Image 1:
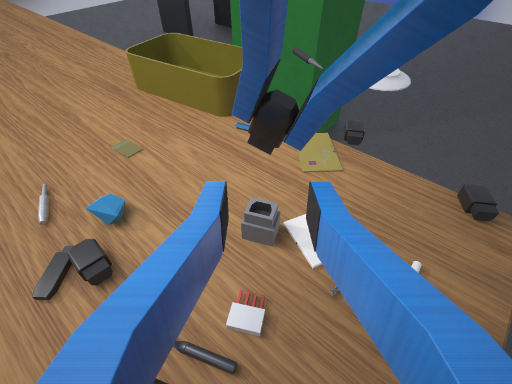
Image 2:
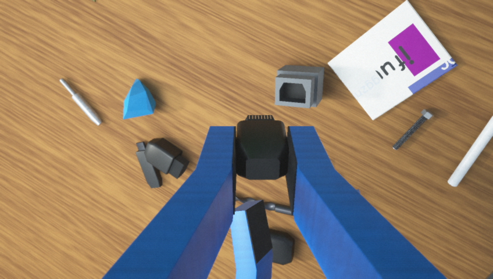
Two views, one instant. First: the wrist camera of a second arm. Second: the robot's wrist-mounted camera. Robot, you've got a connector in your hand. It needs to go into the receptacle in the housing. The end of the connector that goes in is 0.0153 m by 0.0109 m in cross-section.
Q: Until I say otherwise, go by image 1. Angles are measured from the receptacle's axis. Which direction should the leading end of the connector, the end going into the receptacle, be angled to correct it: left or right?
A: right
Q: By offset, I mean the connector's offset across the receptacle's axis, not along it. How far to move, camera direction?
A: 0.9 mm away from the camera.
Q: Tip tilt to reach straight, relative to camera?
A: 14° toward the camera.
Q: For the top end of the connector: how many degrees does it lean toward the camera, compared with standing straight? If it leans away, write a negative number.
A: +14°
